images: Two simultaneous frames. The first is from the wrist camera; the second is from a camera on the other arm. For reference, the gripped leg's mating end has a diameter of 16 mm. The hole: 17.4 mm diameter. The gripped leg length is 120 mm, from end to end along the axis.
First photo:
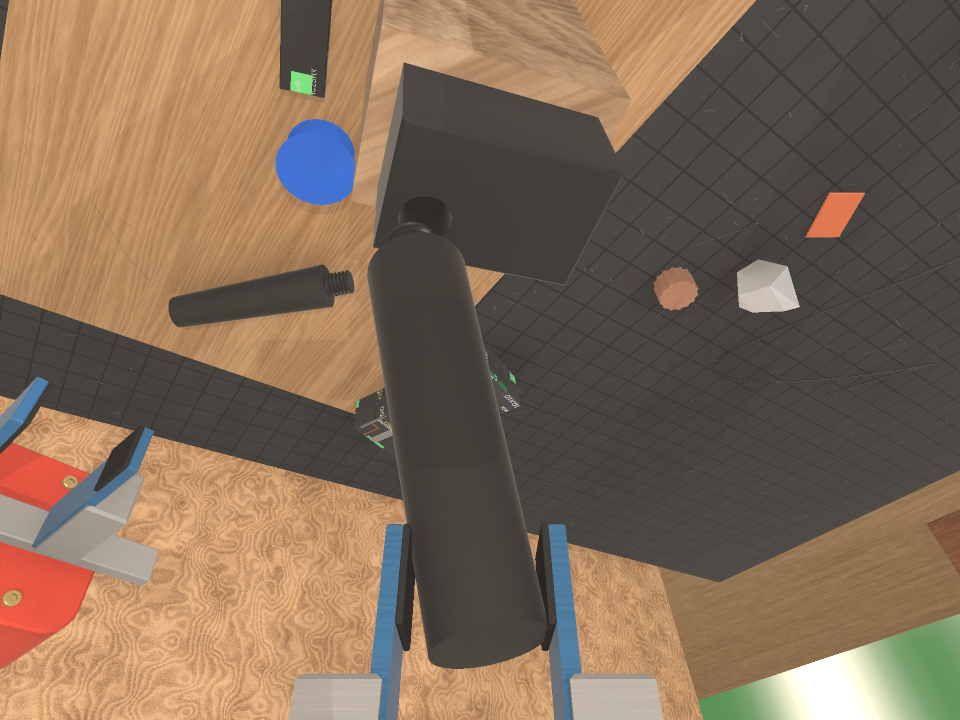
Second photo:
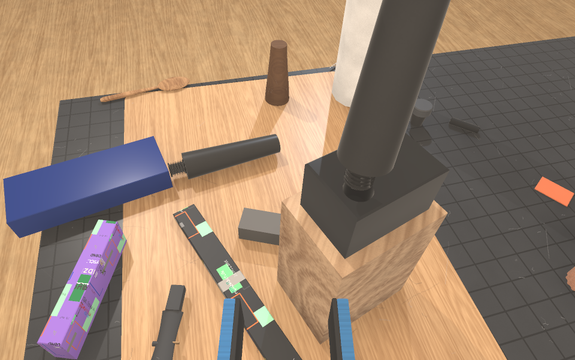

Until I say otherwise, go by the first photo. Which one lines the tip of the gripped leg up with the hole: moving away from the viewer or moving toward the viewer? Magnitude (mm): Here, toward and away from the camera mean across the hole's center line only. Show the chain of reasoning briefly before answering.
The first photo: tip at (410, 242), hole at (425, 219)
The second photo: tip at (357, 180), hole at (358, 189)
Let g be the gap along the axis, d the offset away from the first photo's camera, and s the offset to the right in the first photo
s ≈ -4.6 mm
In the first photo it looks 6.7 mm out along the axis: 0.56 g + 0.83 d + 0.02 s = 6.7
In the second photo it looks 4.3 mm out along the axis: 0.66 g - 0.31 d + 0.69 s = 4.3
Solving: g = 11.5 mm, d = 0.4 mm
Answer: 0.4 mm toward
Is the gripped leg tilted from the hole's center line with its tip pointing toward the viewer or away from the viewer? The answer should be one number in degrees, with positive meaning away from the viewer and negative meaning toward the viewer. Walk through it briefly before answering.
Tip at (410, 242)
50 mm back along its center line: (433, 355)
If it were straight, that would be at (410, 360)
The difference has a component of 3.3 px toward the viewer
At about 2.69 px/mm, that's 3.3 / 2.69 = 1.2 mm
Its rear end leans asin(1.2 / 50) = 1° that way, so its tip points away from the viewer
Answer: +1
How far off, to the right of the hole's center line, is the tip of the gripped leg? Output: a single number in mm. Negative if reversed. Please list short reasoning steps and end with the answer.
Tip at (410, 242), hole at (425, 219)
Gap along the axis ≈ 11.6 mm
Pushed straight in, it lands at (410, 220)
Its miss has a component of 14.2 px to the left
Scale that way ≈ 3.1 px/mm
Offset = 14.2 / 3.1 = 4.6 mm
Answer: -4.6
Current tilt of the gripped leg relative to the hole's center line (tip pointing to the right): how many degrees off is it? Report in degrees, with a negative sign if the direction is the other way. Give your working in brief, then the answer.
Tip at (410, 242)
50 mm back along its center line: (433, 355)
If it were straight, that would be at (410, 360)
The difference has a component of 22.6 px to the right
At about 3.98 px/mm, that's 22.6 / 3.98 = 5.7 mm
Its rear end leans asin(5.7 / 50) = 7° that way, so its tip points to the left
Answer: -7
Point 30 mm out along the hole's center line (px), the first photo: (426, 278)
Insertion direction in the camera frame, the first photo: [-0.08, -0.72, 0.69]
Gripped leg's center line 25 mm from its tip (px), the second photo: (369, 143)
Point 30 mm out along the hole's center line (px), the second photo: (369, 151)
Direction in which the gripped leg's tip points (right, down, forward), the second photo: [-0.10, 0.72, 0.69]
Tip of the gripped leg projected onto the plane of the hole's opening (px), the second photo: (354, 194)
